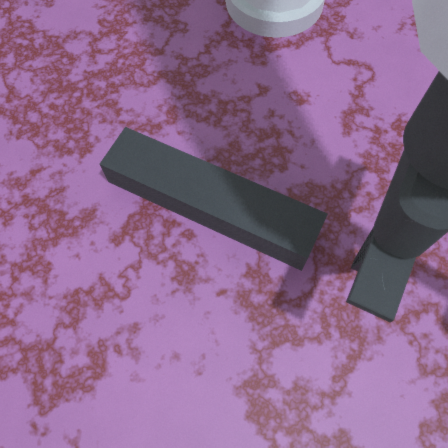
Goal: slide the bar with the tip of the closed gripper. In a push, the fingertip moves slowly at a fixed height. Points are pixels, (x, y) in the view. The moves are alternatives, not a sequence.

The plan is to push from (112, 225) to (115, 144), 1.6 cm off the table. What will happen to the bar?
It slides, and turns clockwise by about 15° (seen from above).

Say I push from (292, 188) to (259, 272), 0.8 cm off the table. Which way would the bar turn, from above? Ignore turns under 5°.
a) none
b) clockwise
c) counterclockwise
b

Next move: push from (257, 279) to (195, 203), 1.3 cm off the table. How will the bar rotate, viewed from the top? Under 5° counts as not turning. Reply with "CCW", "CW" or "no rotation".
no rotation

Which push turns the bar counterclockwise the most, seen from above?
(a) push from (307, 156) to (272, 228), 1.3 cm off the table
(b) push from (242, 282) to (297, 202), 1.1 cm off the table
(b)

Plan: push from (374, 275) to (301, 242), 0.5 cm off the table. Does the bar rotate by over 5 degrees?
No.

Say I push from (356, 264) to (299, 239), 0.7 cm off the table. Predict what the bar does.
It slides along with almost no turn.
